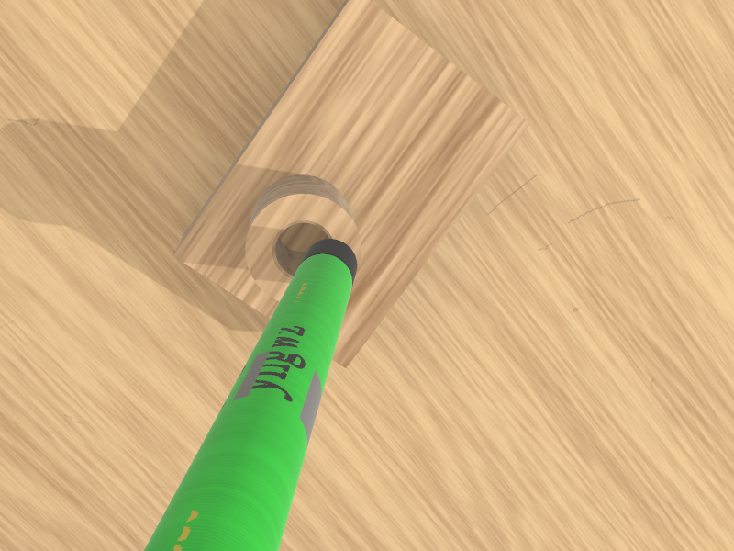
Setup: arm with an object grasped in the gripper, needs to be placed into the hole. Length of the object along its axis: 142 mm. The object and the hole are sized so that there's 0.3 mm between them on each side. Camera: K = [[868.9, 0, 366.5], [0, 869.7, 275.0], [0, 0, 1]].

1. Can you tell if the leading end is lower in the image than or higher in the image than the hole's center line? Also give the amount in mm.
2.4 mm lower

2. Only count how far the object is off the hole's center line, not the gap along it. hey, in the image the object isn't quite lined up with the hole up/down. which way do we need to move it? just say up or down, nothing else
up

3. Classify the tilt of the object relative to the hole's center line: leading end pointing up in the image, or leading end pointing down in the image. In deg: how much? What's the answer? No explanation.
1° down

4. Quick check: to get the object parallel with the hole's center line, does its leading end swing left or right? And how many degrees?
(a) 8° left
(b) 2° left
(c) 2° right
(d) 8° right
a
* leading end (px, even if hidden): (330, 263)
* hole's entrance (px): (303, 251)
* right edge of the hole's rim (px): (331, 250)
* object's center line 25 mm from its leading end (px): (316, 298)
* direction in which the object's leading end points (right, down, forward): [0.06, -0.26, 0.96]
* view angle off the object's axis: 15°
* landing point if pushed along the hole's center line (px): (330, 261)
